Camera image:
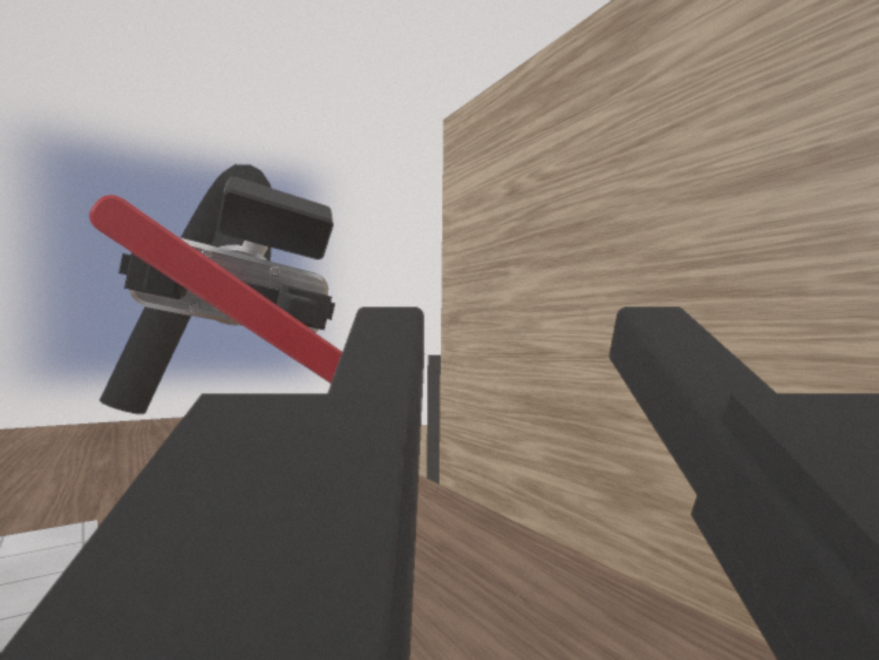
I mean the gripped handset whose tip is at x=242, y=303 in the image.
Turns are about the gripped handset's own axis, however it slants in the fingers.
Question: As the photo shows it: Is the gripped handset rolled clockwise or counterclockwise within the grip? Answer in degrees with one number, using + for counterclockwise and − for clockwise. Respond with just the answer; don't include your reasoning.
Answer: -23.5

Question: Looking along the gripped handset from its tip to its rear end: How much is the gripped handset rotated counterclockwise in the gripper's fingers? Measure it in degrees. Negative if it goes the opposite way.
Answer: -23.5

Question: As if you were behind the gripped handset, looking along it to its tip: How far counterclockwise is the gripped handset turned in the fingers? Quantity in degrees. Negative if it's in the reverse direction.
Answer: 23.5
